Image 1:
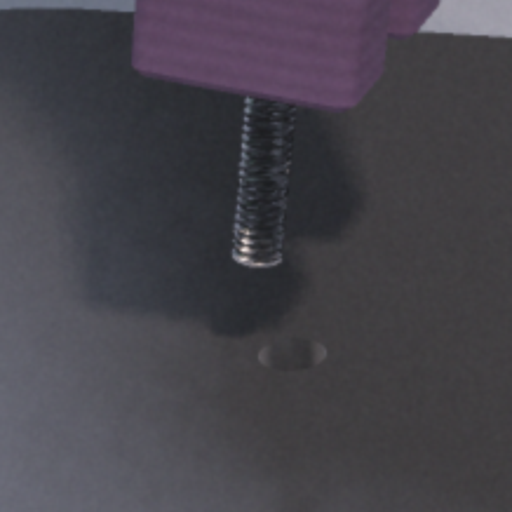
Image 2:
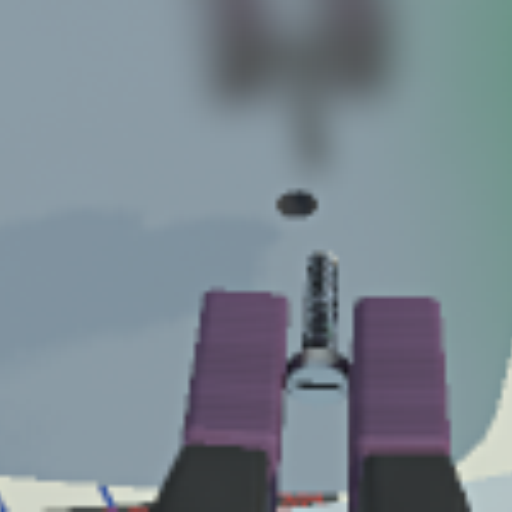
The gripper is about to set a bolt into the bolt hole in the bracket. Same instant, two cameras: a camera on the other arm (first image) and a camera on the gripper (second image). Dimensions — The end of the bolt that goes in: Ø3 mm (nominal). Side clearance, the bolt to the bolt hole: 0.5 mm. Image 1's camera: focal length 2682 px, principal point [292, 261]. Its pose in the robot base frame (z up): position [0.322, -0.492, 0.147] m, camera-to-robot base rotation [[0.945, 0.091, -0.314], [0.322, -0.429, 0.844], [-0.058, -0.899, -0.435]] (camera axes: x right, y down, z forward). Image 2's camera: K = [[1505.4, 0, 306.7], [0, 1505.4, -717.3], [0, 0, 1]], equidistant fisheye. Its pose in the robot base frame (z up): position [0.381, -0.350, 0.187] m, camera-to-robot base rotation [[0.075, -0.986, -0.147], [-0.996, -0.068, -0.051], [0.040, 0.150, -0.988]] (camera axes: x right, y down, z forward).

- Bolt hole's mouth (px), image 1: [292, 354]
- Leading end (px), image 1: [256, 257]
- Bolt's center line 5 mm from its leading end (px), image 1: [263, 176]
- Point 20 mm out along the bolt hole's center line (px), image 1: [271, 37]
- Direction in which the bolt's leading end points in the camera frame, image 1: [-0.09, 0.91, 0.40]
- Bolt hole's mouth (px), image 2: [297, 204]
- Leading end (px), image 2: [322, 262]
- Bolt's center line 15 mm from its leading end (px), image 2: [318, 361]
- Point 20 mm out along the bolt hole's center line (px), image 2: [304, 350]
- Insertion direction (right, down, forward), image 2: [-0.04, -0.15, 0.99]
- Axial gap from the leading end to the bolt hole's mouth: 7 mm
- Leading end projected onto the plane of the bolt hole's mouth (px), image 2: [318, 212]
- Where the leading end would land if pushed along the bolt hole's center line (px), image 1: [264, 370]
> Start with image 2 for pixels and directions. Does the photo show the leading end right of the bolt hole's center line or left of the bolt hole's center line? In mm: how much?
Right, 2 mm
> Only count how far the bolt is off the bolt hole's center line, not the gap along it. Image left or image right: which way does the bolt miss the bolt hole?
Image right
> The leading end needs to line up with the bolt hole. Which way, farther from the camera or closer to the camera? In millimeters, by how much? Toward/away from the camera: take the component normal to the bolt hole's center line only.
Closer, 1 mm
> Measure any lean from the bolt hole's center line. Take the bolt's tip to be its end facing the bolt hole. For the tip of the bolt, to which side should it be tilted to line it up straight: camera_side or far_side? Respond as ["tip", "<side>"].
["tip", "camera_side"]
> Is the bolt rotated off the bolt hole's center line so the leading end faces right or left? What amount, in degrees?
Right, 4°
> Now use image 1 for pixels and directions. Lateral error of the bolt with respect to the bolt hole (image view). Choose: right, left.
Left
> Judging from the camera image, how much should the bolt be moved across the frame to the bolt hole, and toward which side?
2 mm toward the right
